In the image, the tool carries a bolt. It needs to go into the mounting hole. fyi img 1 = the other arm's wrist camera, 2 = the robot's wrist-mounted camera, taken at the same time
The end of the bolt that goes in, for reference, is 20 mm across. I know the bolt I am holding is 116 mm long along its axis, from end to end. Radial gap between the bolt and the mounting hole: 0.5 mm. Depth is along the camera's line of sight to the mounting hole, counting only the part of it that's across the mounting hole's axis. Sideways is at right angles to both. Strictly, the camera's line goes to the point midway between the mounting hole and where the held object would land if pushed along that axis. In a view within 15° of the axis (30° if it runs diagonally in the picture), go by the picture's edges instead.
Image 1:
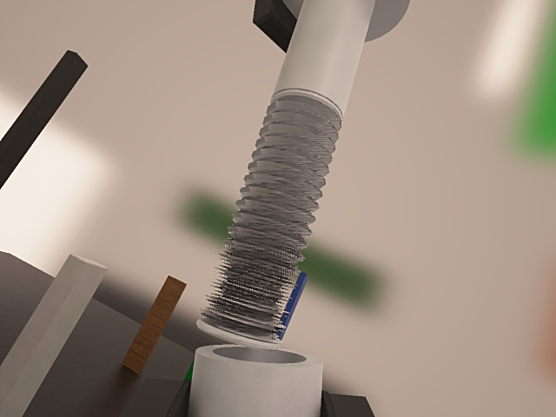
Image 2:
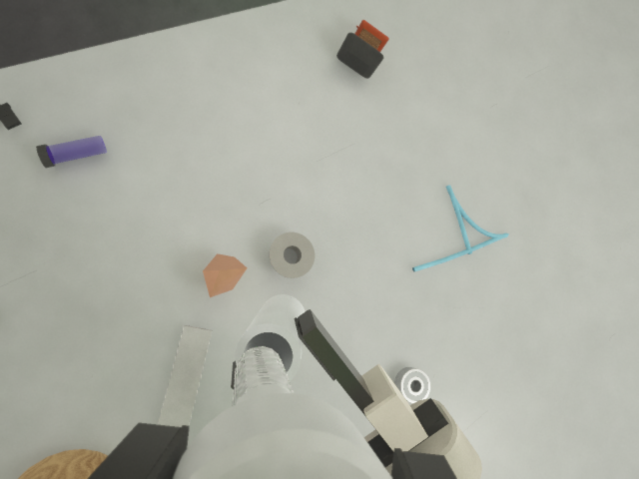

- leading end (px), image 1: (237, 337)
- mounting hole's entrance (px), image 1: (259, 354)
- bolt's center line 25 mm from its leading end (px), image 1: (269, 230)
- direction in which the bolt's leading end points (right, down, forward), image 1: [-0.28, 0.93, -0.24]
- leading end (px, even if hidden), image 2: (259, 369)
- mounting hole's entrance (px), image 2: (268, 356)
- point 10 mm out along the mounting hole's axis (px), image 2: (265, 364)
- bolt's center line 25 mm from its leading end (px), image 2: (261, 386)
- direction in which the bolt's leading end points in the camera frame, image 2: [-0.18, 0.07, 0.98]
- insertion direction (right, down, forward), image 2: [-0.01, -0.03, 1.00]
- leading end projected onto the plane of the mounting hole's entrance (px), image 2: (260, 366)
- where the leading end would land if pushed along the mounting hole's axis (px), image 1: (235, 353)
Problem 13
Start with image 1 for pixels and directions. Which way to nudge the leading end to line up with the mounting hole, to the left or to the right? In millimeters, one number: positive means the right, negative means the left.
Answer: 5.3
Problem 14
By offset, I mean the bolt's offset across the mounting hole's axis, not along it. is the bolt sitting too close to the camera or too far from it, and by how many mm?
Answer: too close to the camera, 1.6 mm
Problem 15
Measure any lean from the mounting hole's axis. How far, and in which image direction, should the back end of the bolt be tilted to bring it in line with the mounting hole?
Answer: 11° to the left
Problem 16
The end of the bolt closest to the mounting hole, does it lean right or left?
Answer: It leans left.
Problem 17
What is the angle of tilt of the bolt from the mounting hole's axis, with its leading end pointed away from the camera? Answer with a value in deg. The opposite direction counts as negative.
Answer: 1
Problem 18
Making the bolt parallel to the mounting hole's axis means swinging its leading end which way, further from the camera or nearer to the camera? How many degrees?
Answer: nearer, 1 degree
